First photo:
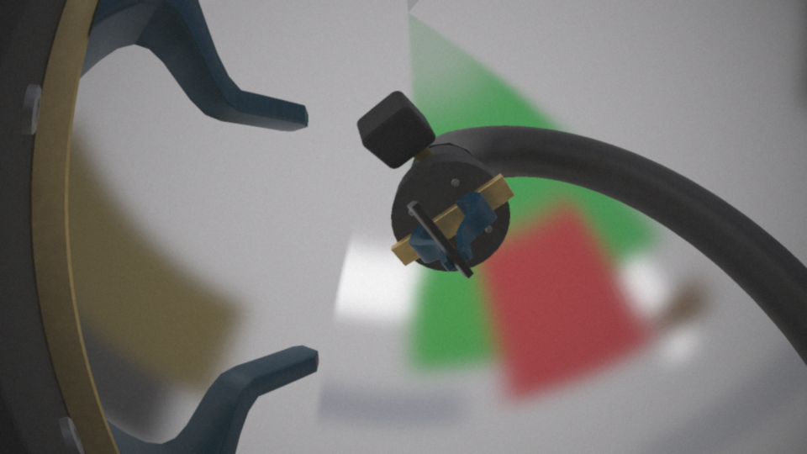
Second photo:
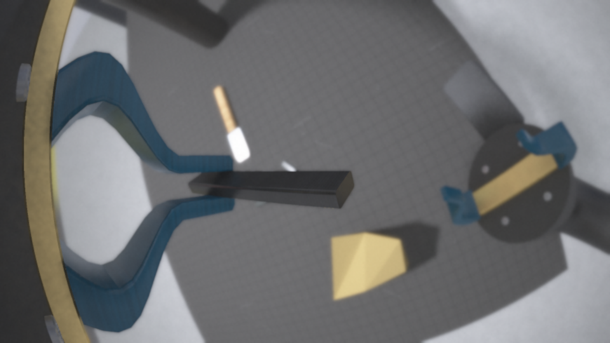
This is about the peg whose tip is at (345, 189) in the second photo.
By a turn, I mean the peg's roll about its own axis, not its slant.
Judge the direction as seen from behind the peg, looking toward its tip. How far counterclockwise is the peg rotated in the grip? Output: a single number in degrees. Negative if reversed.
-27
